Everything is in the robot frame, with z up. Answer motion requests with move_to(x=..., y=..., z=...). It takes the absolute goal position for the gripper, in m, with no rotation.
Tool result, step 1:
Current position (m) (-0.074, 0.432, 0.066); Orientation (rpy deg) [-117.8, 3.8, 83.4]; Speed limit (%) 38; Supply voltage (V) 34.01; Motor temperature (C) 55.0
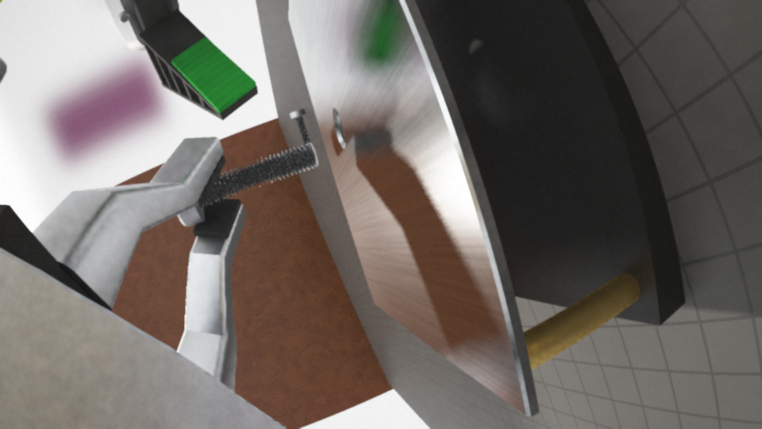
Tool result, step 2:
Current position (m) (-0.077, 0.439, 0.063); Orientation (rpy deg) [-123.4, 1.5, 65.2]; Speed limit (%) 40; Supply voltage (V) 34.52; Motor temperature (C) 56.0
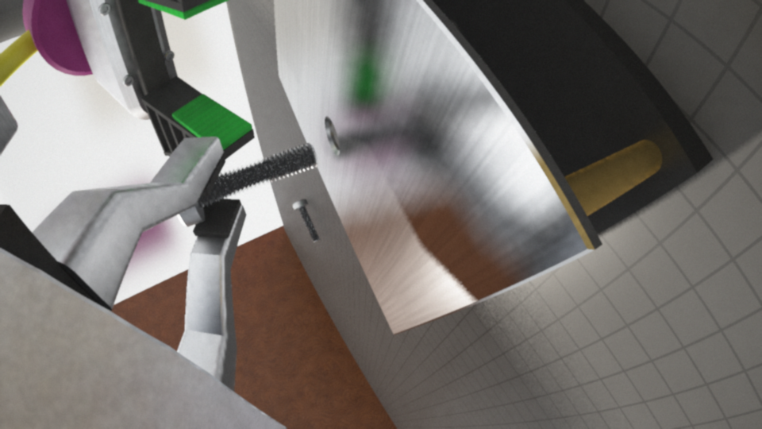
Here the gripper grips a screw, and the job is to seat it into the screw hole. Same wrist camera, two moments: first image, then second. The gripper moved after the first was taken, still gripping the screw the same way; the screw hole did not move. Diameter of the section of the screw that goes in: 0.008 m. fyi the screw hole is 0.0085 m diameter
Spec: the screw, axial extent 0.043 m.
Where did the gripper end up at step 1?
(-0.074, 0.432, 0.066)
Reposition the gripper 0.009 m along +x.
move_to(x=-0.068, y=0.439, z=0.063)
